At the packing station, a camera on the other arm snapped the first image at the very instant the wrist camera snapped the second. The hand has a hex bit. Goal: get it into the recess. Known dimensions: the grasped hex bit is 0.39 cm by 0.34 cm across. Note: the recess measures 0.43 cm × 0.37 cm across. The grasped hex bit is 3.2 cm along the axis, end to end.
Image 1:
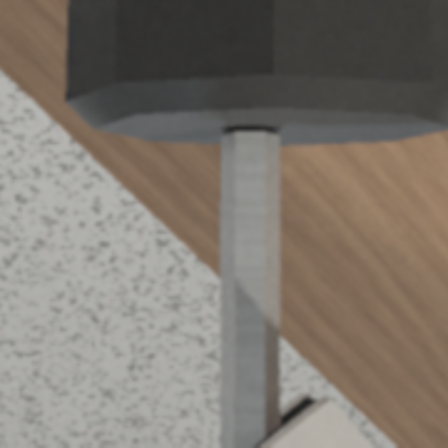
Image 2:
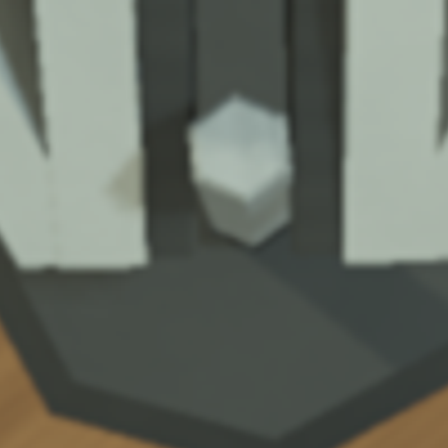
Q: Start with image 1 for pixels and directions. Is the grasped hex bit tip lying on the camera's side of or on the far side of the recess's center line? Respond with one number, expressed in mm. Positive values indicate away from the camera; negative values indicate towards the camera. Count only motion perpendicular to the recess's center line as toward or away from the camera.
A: -0.1
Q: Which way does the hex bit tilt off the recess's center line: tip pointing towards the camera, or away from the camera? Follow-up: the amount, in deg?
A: away, 1 degree
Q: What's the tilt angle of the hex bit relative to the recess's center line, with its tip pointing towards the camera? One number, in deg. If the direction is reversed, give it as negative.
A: -1
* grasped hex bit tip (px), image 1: x=250, y=131
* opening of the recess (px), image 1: x=250, y=129
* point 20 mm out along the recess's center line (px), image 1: x=249, y=443
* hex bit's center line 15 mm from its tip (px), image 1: x=250, y=365
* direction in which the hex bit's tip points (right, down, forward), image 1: [0.00, -0.96, 0.29]
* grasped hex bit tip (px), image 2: x=249, y=202
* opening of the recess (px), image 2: x=250, y=202
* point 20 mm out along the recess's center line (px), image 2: x=251, y=171
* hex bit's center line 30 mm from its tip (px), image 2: x=240, y=152
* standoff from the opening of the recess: 0.2 mm
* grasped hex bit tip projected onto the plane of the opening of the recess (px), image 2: x=249, y=202
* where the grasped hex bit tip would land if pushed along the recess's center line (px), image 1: x=250, y=129
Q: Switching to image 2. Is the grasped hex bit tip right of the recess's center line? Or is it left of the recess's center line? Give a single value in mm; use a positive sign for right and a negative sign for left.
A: -0.1
